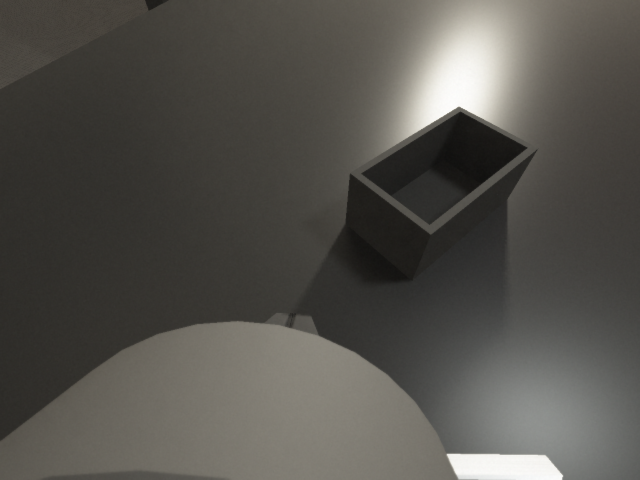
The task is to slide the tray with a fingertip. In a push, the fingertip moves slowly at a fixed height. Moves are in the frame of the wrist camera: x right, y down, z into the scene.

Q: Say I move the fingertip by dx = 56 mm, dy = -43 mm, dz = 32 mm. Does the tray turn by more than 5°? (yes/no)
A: no

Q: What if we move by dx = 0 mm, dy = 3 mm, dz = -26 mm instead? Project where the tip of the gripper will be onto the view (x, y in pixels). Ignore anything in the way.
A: (288, 338)

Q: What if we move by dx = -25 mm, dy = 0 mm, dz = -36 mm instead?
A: (221, 336)
